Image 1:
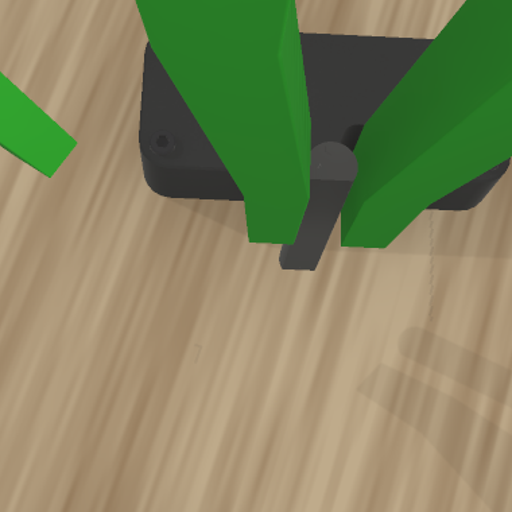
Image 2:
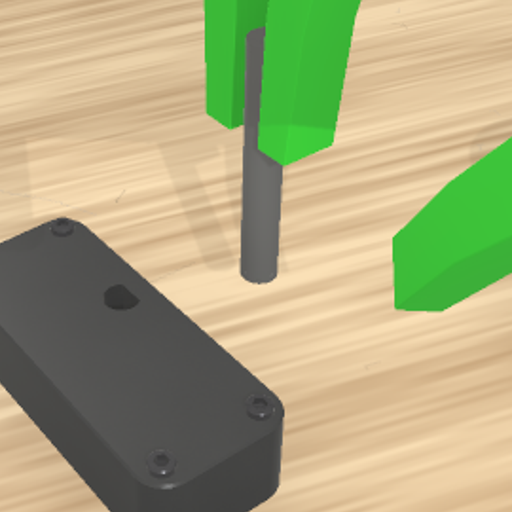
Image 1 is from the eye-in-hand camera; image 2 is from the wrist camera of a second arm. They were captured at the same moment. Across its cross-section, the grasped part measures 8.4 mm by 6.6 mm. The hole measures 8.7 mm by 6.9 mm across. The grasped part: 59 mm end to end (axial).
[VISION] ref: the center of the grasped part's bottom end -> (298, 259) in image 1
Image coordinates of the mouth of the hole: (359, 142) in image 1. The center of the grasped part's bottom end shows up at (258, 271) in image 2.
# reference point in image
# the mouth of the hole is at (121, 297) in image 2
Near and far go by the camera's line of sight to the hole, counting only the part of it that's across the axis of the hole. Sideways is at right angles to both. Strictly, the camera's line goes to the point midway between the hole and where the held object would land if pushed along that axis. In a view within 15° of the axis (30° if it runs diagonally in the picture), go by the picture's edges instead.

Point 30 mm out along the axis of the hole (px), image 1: (381, 87)
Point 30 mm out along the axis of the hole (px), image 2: (114, 188)
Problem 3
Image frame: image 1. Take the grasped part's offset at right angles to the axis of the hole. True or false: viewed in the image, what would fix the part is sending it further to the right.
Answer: True
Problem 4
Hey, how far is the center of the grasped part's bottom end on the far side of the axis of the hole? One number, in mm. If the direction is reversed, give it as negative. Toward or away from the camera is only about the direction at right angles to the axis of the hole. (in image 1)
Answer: -31.1
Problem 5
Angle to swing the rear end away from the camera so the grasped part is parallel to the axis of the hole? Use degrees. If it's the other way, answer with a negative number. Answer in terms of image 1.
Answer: 0
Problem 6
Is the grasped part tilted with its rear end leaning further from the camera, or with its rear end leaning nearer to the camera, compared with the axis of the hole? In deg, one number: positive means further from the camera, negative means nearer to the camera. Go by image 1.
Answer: 0
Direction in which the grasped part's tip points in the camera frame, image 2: [0.06, 0.77, 0.63]
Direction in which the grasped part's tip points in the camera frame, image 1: [-0.04, 0.31, 0.95]
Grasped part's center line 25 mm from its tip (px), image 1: (310, 225)
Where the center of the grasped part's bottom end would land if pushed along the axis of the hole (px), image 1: (297, 261)
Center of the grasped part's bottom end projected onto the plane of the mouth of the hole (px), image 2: (258, 277)
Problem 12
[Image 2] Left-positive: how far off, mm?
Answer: -30.7 mm
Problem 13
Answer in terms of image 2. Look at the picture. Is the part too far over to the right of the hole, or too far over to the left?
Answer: right
